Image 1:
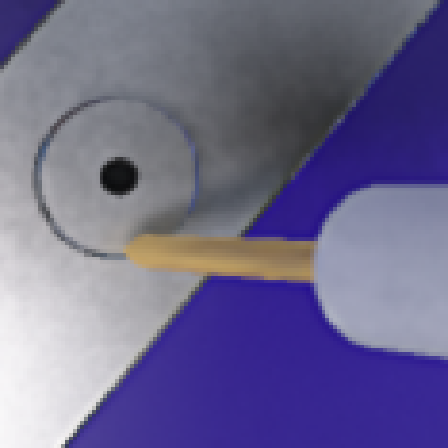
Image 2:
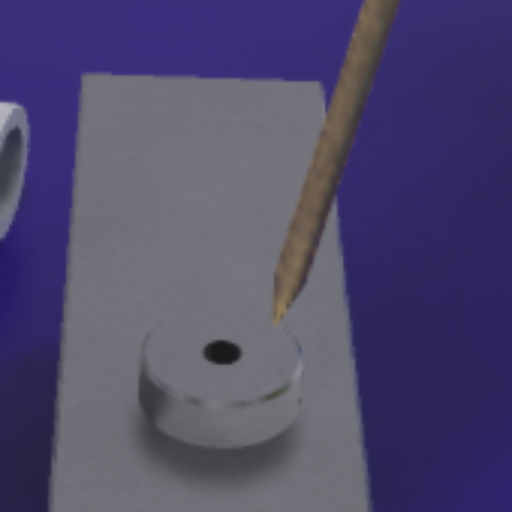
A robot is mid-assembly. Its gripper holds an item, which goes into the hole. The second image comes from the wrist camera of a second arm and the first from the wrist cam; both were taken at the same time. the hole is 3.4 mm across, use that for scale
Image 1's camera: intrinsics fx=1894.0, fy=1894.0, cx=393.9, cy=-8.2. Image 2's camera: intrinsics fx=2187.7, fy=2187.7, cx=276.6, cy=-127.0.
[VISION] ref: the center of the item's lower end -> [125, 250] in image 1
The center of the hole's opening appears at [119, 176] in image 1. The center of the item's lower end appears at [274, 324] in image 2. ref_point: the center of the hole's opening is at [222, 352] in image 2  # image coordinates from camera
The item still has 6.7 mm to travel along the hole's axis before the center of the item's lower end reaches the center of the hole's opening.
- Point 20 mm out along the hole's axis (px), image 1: [145, 172]
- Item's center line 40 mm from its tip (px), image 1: [377, 266]
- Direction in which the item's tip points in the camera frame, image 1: [-0.53, 0.09, 0.84]
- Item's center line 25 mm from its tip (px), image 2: [366, 49]
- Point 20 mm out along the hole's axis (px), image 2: [235, 155]
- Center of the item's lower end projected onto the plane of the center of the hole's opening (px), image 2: [269, 388]
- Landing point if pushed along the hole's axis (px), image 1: [117, 248]
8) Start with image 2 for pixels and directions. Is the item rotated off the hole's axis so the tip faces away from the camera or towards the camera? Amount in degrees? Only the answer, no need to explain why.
Towards, 13 degrees
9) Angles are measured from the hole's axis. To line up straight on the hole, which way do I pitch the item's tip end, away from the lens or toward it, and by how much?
Away from the lens, 13°
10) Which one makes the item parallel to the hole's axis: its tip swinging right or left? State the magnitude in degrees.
Right, 13 degrees
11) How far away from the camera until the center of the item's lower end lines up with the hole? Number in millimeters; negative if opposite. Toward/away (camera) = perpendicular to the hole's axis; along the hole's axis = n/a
+4
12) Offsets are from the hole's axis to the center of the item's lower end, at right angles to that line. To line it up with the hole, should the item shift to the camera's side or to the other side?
the other side
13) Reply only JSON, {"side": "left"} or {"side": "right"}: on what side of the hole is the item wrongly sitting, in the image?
{"side": "right"}
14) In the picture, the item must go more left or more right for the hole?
More left
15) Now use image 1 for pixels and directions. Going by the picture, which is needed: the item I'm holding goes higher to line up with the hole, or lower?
higher
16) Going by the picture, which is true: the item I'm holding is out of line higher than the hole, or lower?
lower
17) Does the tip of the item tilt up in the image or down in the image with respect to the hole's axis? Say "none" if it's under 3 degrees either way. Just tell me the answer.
none
